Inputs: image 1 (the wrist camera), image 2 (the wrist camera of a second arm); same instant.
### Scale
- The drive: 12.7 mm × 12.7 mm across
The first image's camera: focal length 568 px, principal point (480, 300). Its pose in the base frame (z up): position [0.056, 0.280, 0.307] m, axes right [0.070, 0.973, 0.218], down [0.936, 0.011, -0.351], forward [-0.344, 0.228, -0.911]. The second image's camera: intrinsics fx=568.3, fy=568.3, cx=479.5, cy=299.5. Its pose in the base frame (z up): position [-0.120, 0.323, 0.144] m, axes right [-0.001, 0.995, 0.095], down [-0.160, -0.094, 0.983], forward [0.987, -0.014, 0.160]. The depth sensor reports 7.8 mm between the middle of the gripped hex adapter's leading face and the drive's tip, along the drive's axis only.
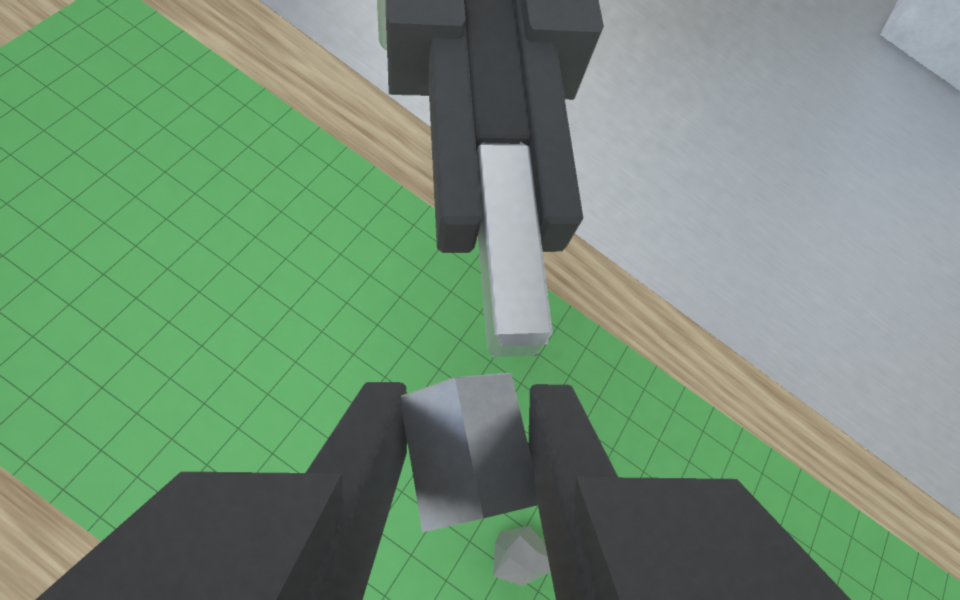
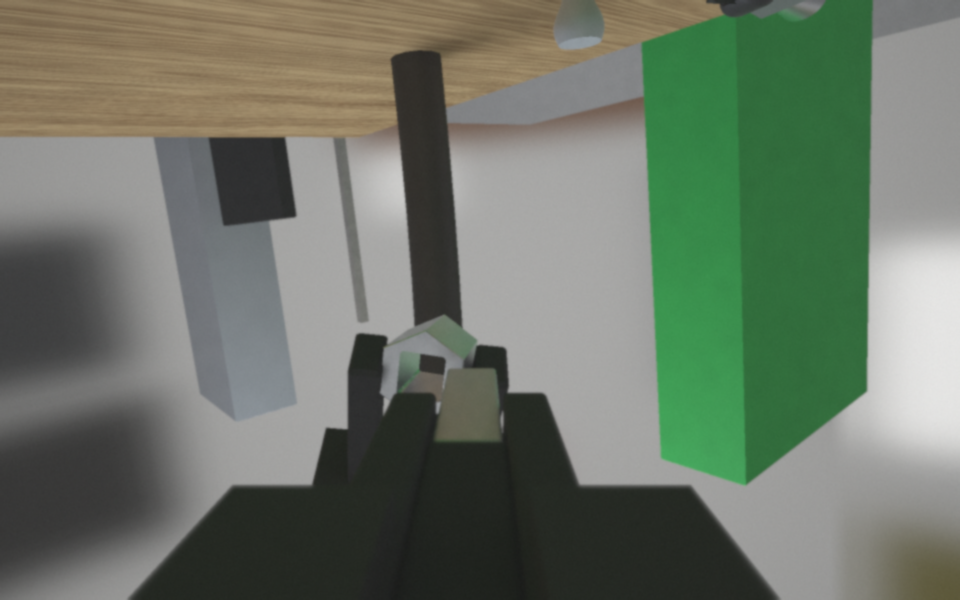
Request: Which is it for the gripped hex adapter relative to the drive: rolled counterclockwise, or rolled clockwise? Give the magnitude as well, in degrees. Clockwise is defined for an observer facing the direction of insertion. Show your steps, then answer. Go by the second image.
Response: Across its leading end, its midline runs from (380, 370) to (461, 383)
Matched to the drive, that would run from (380, 375) to (461, 378)
So it's rolled about 7° counterclockwise
Answer: Counterclockwise, 7 degrees
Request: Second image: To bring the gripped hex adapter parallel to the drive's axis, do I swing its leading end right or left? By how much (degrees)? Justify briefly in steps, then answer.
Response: Leading end at (420, 376)
20 mm back along its center line: (436, 359)
If it were straight, that would be at (427, 358)
The difference has a component of 8.8 px right
At about 3.21 px/mm, that's 8.8 / 3.21 = 2.7 mm
Its rear end leans asin(2.7 / 20) = 8° that way, so its leading end points left
Answer: Right, 8 degrees
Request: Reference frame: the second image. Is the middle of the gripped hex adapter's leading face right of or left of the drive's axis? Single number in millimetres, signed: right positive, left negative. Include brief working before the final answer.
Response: Leading end at (420, 376), drive at (471, 389)
Gap along the axis ≈ 7.8 mm
Pushed straight on, it lands at (417, 385)
Its miss has a component of 53.8 px left
Scale that way ≈ 3.79 px/mm
Offset = 53.8 / 3.79 = 14.2 mm
Answer: -14.2
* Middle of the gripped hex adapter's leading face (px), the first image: (456, 390)
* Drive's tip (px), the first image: (519, 351)
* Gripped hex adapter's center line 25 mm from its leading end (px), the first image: (481, 512)
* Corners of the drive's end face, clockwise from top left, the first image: (499, 344), (548, 343), (537, 356), (492, 358)
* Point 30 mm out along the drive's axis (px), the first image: (534, 495)
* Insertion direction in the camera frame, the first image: [-0.07, -0.93, 0.36]
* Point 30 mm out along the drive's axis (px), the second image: (473, 361)
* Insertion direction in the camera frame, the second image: [0.00, 0.15, -0.99]
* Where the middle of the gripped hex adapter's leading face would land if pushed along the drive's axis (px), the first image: (454, 355)
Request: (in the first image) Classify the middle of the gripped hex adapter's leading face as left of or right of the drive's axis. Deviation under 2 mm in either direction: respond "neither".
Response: Left
